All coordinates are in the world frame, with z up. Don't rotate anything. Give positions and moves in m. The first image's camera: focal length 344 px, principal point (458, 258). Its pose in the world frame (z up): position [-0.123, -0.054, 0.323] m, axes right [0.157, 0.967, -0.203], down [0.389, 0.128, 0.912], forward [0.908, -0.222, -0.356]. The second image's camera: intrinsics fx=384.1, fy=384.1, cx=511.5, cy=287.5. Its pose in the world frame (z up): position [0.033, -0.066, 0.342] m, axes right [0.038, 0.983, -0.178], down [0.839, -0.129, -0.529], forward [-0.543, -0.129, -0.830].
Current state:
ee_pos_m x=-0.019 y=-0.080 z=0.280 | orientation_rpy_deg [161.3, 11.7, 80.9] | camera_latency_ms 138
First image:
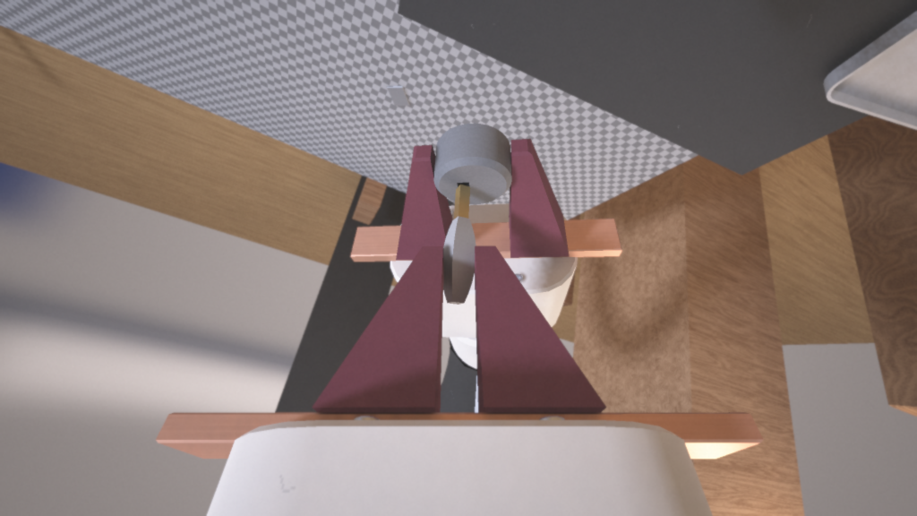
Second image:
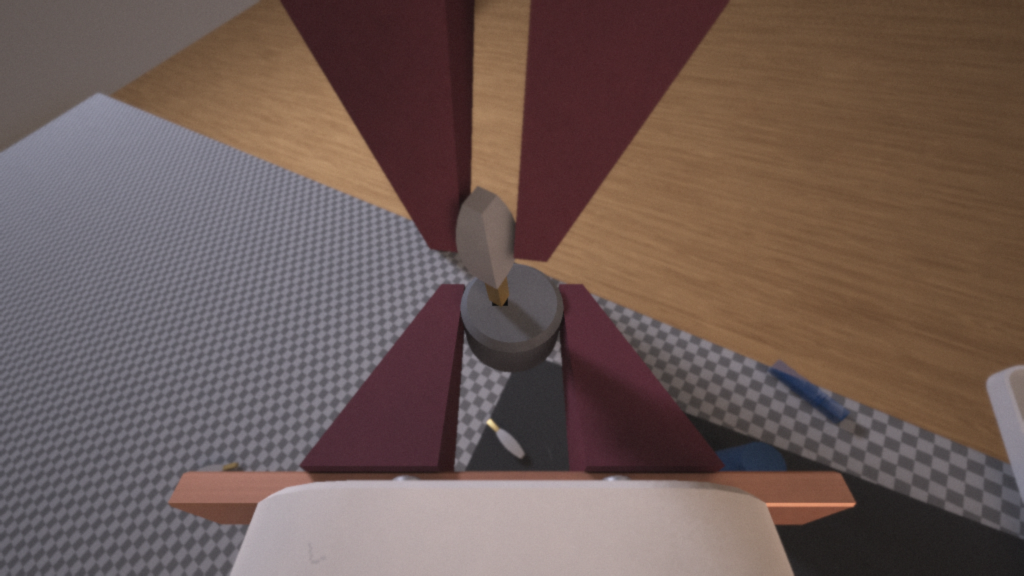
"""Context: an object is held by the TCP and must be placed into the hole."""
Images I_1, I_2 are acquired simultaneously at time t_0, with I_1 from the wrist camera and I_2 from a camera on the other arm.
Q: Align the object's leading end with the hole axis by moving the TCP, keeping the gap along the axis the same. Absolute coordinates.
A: x=-0.019 y=-0.080 z=0.280
